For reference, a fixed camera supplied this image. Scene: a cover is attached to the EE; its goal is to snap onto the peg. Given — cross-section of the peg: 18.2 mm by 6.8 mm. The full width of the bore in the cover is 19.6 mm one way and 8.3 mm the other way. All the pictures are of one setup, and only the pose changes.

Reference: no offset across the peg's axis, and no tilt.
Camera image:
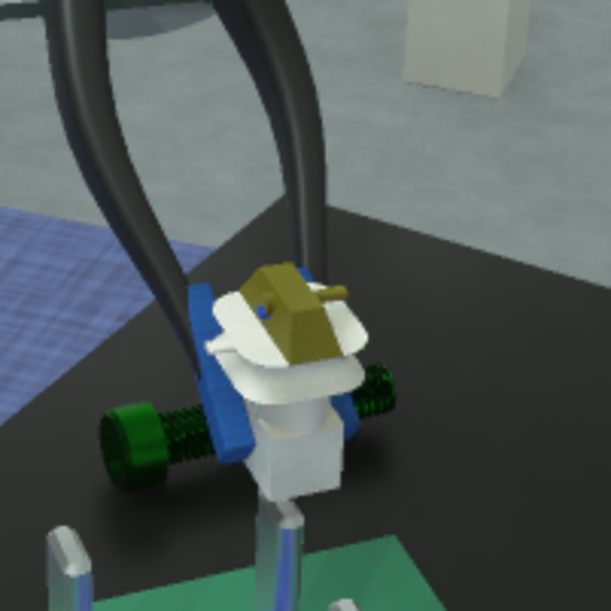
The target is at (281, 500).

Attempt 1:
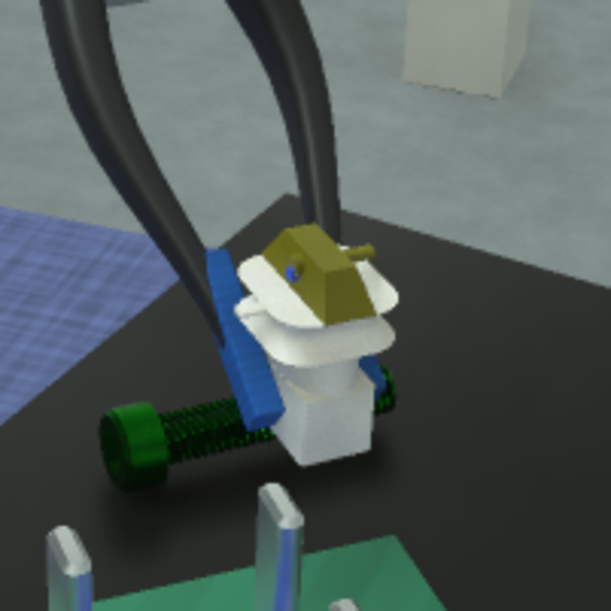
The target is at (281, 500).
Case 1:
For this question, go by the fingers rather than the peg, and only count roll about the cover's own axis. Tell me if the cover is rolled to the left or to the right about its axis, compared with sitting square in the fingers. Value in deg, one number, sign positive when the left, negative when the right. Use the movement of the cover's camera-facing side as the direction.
0

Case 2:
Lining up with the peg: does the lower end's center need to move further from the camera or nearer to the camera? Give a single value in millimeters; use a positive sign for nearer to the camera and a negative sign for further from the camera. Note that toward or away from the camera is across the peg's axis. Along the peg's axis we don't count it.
-2.1
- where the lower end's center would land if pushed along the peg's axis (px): (304, 506)

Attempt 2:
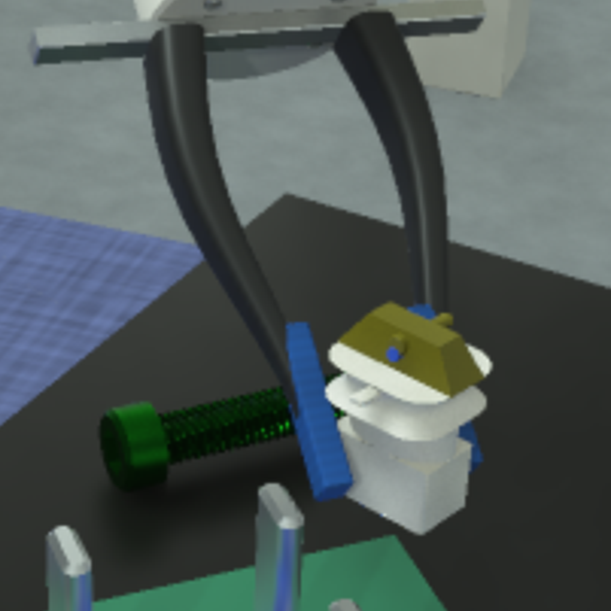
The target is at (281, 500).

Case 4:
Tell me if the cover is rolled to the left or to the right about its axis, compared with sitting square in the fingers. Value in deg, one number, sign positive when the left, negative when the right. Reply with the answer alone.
-28

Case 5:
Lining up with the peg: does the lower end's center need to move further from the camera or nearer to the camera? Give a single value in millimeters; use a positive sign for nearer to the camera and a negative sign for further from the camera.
1.1
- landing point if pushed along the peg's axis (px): (395, 503)

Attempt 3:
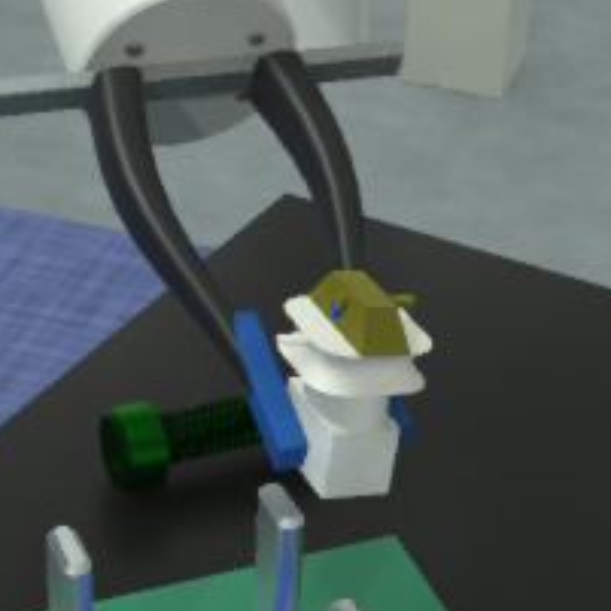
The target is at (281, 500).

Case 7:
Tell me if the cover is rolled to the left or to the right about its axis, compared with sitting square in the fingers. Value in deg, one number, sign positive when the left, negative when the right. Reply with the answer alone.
0

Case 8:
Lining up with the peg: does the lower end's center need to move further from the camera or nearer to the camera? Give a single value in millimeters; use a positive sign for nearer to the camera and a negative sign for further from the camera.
9.8
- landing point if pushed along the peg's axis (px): (331, 477)

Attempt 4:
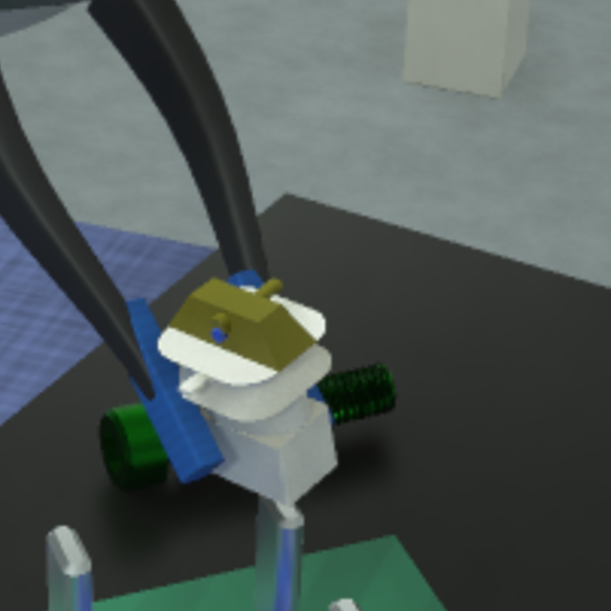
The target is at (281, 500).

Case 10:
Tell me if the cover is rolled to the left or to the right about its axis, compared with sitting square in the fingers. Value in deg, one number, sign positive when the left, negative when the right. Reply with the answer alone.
-4

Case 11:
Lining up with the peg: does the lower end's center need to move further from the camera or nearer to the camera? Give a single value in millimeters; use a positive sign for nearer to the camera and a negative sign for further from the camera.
-3.5
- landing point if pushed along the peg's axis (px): (265, 508)

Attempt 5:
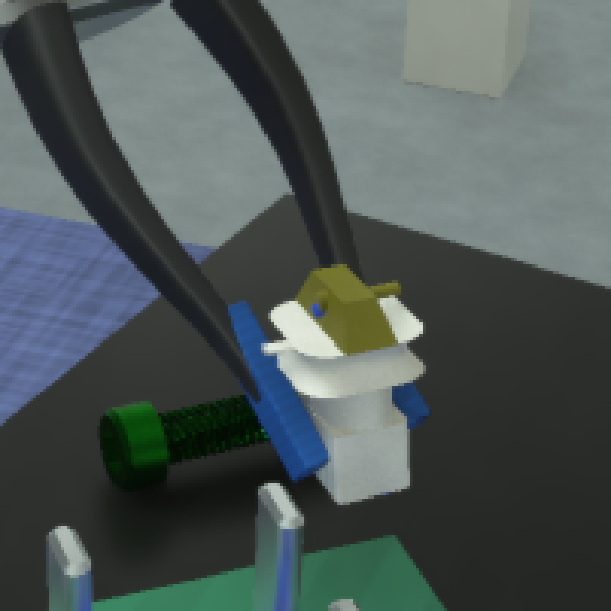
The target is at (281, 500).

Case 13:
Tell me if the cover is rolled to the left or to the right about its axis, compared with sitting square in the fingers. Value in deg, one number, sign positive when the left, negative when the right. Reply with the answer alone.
19

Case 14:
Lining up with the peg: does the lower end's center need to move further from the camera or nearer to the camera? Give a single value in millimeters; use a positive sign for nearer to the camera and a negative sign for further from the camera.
-4.3
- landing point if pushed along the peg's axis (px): (350, 514)

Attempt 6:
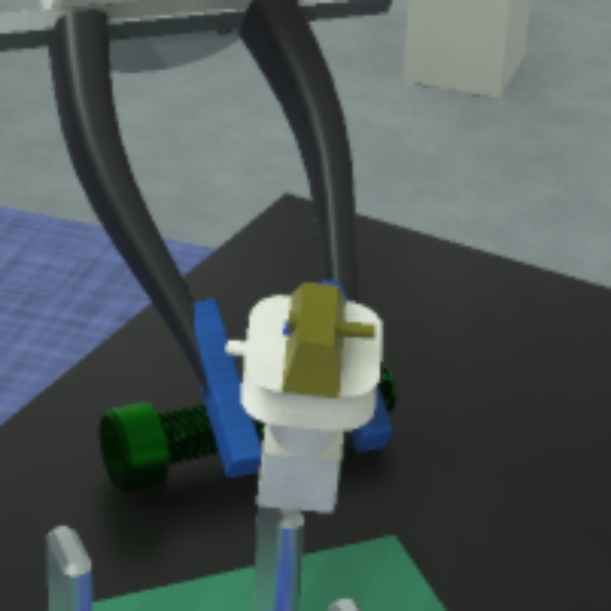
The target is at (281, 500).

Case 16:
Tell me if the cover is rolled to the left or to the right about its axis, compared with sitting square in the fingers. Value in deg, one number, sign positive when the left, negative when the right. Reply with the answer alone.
24

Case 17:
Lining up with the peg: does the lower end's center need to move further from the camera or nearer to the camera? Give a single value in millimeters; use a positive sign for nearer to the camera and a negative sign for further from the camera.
0.8
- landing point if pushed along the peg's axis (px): (297, 499)
